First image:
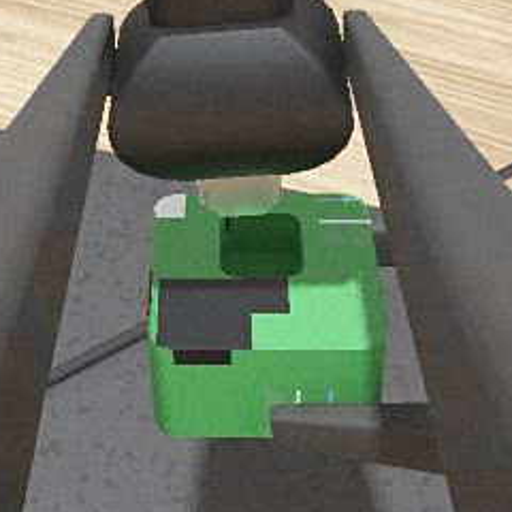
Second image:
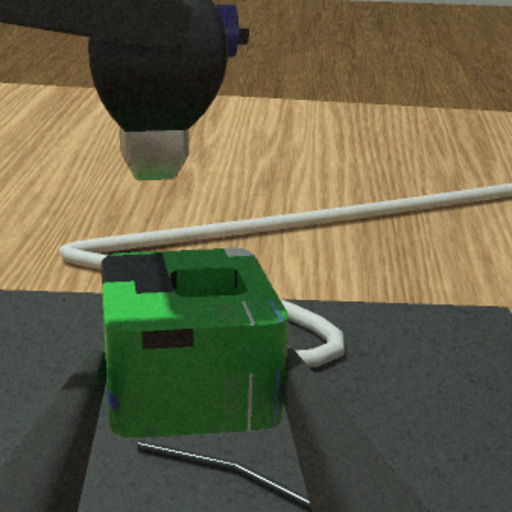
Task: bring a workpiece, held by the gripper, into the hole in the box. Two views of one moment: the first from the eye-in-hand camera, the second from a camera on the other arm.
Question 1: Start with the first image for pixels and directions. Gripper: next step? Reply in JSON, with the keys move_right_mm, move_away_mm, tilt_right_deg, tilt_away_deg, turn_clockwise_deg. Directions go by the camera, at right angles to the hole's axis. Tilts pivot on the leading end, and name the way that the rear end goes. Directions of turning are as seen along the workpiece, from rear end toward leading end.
{"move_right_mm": 2.5, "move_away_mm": 8.8, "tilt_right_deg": 5, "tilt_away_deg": 0, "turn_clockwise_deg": 0}
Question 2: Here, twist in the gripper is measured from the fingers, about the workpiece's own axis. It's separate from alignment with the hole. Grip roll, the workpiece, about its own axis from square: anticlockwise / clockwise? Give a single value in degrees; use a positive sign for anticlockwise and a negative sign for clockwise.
0
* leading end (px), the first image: (242, 197)
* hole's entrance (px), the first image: (260, 244)
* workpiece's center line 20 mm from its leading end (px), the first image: (228, 81)
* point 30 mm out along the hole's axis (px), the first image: (261, 87)
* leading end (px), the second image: (154, 176)
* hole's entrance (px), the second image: (207, 281)
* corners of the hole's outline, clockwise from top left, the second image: (168, 270), (236, 266), (250, 294), (176, 297)
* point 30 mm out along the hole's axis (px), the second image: (209, 106)
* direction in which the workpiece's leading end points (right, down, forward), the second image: [0.03, 0.94, 0.33]
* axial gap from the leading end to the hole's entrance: 18.3 mm
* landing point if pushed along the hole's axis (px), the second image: (156, 278)
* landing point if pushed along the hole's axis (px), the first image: (243, 291)
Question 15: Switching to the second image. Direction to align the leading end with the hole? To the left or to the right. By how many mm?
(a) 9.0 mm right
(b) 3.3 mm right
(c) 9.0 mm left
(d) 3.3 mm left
a
